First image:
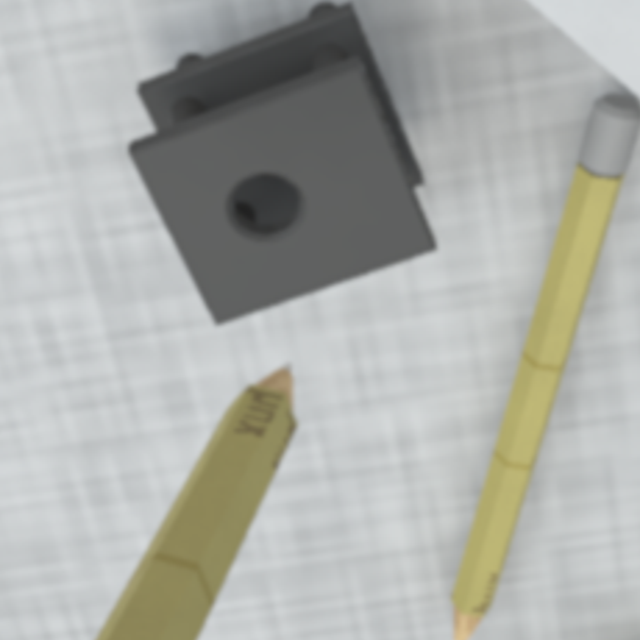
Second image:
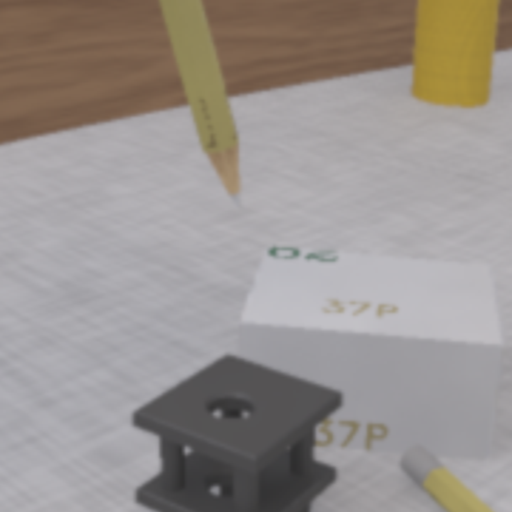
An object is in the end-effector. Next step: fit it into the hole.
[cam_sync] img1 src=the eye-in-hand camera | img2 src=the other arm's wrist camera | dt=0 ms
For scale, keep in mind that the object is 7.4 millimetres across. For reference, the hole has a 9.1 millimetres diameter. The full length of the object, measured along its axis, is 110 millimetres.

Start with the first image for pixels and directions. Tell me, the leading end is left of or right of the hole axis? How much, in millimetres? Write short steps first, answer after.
Leading end at (289, 365), hole at (265, 207)
Gap along the axis ≈ 39.6 mm
Pushed straight in, it lands at (283, 188)
Its miss has a component of 18.1 px right
Scale that way ≈ 7.71 px/mm
Offset = 18.1 / 7.71 = 2.3 mm
=> right, 2.3 mm
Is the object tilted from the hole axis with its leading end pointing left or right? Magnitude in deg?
right, 13°
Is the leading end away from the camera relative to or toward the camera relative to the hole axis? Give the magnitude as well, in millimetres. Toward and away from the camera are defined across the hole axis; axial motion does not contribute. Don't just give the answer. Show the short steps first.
The first image: leading end at (289, 365), hole at (265, 207)
The second image: leading end at (238, 207), hole at (231, 405)
Let g be the gap along the axis, d the offset away from the first image's camera, and s the offset to the right in the first image
s ≈ 2.3 mm
In the first image it looks 17.1 mm out along the axis: 0.49 g + 0.87 d - 0.01 s = 17.1
In the second image it looks 36.3 mm out along the axis: 0.87 g - 0.4 d + 0.28 s = 36.3
Solving: g = 39.7 mm, d = -2.7 mm
=> toward, 2.7 mm
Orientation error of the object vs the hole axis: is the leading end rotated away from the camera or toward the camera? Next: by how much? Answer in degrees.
away, 10°
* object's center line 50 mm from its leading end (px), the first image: (153, 626)
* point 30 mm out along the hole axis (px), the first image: (267, 336)
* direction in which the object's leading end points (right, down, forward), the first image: [0.27, -0.32, 0.91]
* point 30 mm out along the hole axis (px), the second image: (234, 263)
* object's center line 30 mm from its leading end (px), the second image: (195, 53)
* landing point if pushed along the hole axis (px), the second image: (233, 396)
